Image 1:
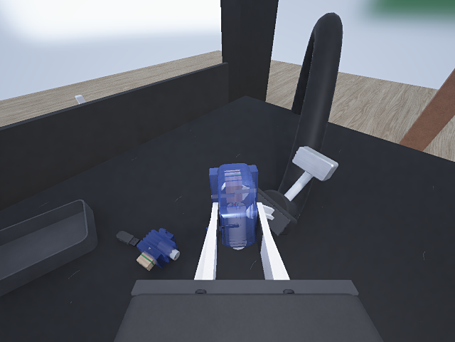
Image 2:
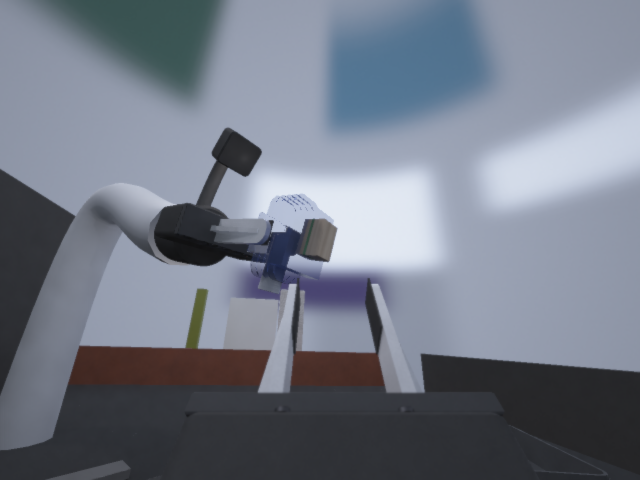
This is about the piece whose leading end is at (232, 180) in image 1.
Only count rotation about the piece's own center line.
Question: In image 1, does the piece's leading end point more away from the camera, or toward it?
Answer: Away
